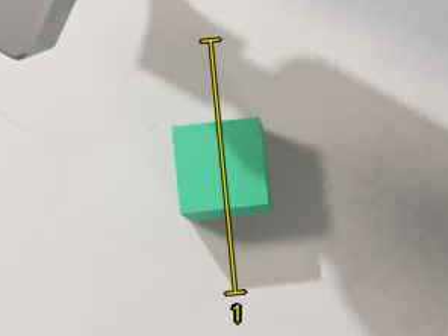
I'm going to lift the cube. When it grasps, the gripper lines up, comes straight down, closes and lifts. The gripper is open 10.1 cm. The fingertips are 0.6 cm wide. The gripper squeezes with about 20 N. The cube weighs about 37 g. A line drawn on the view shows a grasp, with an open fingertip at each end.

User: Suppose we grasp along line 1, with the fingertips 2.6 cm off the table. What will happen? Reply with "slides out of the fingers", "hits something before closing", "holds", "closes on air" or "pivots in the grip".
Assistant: holds
